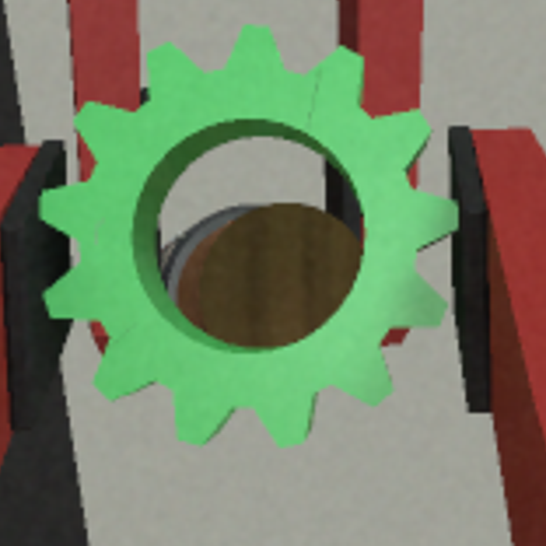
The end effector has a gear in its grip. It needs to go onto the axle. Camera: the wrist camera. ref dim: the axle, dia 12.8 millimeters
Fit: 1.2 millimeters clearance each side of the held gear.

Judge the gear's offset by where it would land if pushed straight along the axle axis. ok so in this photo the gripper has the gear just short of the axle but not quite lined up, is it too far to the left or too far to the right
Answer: too far to the left
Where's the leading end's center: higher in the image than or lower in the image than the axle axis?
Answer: Higher
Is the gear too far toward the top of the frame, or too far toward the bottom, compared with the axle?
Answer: Too far toward the top
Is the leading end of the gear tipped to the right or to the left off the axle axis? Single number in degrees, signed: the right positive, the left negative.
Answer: +8
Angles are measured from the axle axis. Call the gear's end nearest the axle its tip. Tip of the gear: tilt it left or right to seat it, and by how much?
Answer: Left by 8°
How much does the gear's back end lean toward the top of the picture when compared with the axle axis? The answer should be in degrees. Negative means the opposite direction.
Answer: -1
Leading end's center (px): [260, 241]
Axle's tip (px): [286, 290]
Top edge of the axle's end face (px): [287, 202]
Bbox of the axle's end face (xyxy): [199, 202, 373, 378]
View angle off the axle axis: 6°
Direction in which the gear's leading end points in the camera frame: [-0.03, 0.16, 0.99]
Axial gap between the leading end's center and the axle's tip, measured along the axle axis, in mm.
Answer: Hard to tell from nearly end-on: probably 0 to 18 mm. A look from the side would settle it.
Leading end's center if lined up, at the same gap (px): [290, 289]
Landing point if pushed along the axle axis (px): [258, 243]
